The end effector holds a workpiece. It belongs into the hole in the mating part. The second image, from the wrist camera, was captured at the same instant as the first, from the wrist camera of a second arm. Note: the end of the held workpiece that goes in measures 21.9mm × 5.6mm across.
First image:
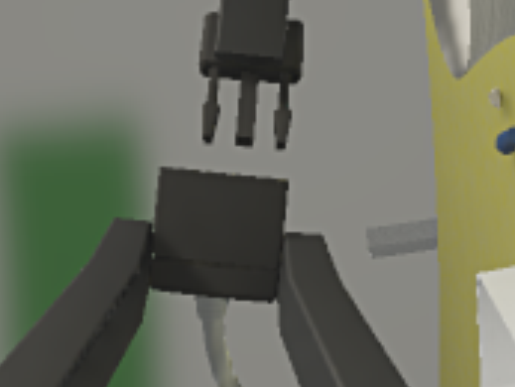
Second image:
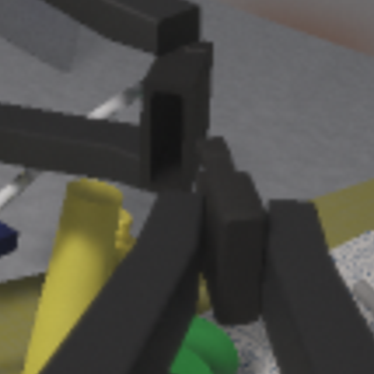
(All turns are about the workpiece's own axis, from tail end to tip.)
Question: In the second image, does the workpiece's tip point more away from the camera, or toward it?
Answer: away

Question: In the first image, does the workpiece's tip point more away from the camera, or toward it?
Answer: toward

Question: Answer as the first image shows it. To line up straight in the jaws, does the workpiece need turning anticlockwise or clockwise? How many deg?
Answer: anticlockwise, 1 deg
